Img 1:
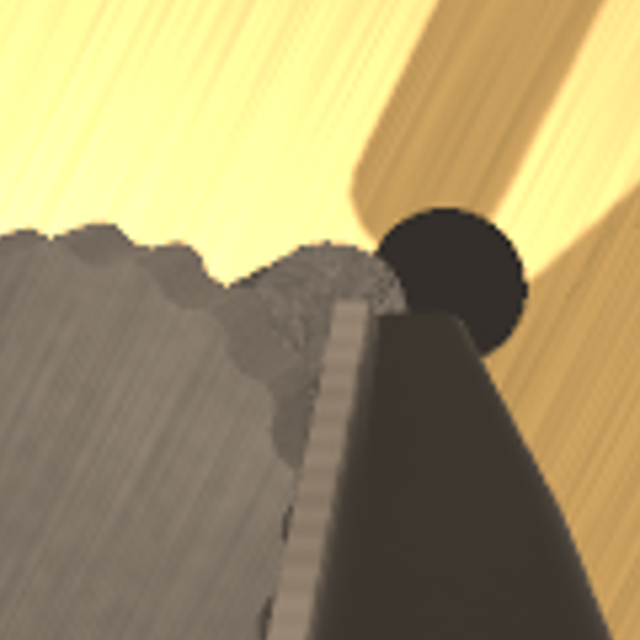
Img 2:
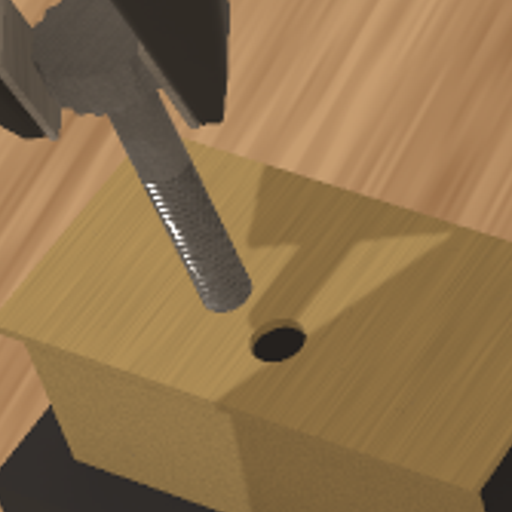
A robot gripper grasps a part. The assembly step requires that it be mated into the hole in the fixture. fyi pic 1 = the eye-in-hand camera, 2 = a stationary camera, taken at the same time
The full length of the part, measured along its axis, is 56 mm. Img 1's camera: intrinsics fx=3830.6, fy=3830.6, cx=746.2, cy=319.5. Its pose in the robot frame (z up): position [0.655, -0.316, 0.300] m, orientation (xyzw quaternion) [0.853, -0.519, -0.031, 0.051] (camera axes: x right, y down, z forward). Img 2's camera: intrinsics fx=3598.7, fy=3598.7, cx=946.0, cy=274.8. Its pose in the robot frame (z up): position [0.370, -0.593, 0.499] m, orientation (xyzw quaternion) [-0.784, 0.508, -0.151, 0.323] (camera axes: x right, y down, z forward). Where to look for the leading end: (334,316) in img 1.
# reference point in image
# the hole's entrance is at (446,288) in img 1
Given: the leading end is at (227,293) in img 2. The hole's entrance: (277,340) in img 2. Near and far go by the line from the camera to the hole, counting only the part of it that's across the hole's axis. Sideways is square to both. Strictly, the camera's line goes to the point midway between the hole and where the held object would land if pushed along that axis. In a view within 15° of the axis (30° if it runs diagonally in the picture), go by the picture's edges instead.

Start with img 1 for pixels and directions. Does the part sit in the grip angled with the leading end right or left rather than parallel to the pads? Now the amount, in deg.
right, 5°
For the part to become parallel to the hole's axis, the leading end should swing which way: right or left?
left
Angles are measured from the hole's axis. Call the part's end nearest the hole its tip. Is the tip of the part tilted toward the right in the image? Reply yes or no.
yes
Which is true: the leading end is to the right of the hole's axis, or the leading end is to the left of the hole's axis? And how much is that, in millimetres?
left, 5 mm
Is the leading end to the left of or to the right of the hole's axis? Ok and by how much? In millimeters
left, 5 mm
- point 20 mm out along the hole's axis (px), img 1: (414,333)
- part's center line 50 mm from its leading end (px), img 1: (82,475)
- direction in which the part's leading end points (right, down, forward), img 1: [0.08, -0.12, 0.99]
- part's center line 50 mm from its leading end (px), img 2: (112,61)
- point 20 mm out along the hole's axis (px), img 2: (246,252)
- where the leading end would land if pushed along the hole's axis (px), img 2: (246,343)
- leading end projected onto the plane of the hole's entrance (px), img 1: (356,290)
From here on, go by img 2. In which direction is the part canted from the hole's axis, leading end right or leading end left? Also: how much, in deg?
right, 5°
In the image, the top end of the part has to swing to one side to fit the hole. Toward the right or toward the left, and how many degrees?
Toward the right, 5°
